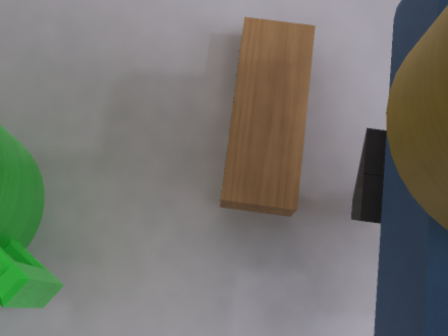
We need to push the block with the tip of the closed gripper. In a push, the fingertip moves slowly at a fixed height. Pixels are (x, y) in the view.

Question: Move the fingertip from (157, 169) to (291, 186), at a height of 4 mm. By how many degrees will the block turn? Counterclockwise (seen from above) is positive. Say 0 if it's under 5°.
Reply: 42
